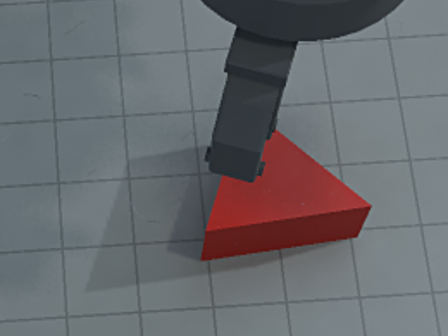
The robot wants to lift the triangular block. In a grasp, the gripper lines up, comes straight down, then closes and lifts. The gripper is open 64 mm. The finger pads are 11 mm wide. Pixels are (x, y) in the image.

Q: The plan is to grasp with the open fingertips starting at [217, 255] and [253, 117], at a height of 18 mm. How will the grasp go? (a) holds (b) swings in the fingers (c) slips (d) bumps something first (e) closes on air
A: a
